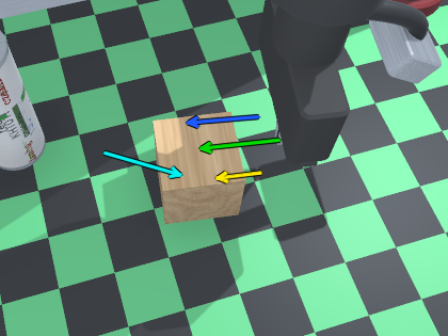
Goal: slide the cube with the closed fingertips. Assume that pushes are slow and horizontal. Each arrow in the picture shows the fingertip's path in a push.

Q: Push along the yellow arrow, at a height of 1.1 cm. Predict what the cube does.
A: It slides along with almost no turn.
